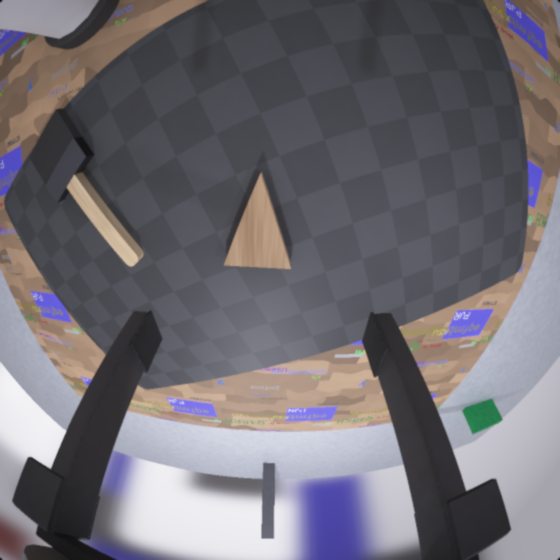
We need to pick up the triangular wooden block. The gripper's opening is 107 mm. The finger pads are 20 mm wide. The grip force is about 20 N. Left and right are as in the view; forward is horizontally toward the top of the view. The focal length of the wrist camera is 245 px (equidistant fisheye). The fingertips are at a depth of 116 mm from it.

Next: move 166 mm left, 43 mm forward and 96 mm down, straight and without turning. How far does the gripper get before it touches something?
All the way

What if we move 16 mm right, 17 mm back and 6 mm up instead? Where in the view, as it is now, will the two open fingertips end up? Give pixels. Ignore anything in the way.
[189, 358] and [388, 356]

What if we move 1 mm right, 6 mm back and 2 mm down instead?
[164, 331] and [364, 333]
